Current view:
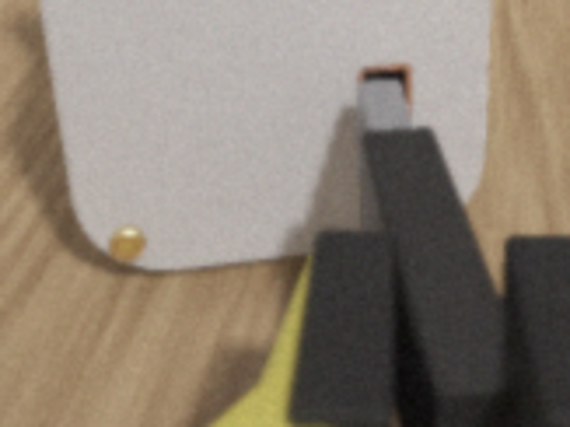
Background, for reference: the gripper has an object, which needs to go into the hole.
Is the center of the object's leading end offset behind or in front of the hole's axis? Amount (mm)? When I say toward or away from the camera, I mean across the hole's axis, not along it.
1 mm in front

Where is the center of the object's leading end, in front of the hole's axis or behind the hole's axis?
In front

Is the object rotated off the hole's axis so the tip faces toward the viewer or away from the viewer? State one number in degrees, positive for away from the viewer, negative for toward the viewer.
+2

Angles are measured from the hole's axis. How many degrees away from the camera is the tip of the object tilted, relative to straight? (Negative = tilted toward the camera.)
2°

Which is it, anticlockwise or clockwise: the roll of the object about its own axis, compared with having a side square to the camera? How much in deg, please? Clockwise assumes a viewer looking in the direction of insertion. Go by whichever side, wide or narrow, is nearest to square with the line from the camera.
15 deg clockwise

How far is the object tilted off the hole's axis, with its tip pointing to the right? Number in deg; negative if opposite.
+1

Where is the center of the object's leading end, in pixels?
(377, 128)

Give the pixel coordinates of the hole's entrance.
(385, 117)

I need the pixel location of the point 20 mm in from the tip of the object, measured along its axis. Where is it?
(410, 241)

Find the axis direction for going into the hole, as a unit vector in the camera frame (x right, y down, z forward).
[-0.18, -0.40, 0.90]

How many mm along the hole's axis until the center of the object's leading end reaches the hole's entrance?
4 mm

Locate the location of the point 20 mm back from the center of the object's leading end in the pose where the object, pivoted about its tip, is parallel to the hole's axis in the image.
(415, 248)

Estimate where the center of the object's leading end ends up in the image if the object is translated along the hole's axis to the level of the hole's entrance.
(371, 111)
